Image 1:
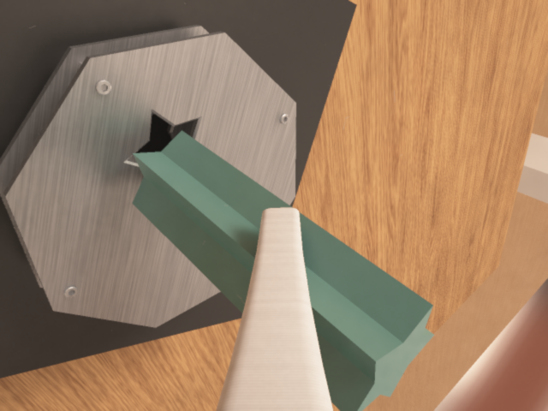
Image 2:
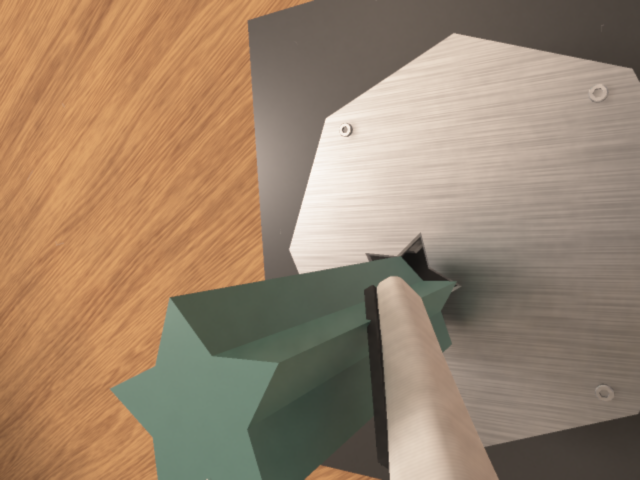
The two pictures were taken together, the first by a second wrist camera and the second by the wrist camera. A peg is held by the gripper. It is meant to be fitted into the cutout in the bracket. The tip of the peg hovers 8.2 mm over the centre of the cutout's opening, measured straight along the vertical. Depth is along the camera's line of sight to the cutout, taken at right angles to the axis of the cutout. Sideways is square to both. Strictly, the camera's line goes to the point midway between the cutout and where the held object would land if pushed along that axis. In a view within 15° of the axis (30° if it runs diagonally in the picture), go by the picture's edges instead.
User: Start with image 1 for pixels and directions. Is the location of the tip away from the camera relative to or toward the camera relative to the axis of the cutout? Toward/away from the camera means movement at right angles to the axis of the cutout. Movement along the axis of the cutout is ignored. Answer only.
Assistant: Toward

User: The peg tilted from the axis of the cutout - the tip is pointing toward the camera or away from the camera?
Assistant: Toward

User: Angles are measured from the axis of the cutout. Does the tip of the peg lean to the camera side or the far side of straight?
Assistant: It leans to the camera side, by 4°.

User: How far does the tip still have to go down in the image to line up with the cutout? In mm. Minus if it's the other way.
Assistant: -6.1

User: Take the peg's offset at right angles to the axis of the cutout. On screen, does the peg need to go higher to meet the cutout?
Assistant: Yes

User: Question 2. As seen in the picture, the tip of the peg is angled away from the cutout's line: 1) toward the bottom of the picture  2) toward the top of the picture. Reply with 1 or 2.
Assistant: 2

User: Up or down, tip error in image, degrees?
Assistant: Up 2°

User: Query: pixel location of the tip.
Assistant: (166, 172)

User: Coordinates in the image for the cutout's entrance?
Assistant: (169, 150)

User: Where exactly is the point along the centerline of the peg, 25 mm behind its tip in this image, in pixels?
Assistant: (213, 211)

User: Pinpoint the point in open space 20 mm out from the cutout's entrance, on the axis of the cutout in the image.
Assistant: (203, 173)

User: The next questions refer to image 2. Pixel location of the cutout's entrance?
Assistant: (406, 284)

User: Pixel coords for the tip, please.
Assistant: (412, 306)

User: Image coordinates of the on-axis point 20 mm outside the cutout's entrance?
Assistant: (377, 297)

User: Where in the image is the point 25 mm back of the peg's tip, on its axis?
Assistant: (378, 323)

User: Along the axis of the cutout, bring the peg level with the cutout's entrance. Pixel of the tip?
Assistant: (422, 301)

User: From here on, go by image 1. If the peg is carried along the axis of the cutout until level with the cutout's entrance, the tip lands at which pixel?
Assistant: (154, 163)

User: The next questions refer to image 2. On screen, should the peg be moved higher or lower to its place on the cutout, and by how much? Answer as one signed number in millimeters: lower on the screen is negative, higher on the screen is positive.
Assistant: +6.0 mm
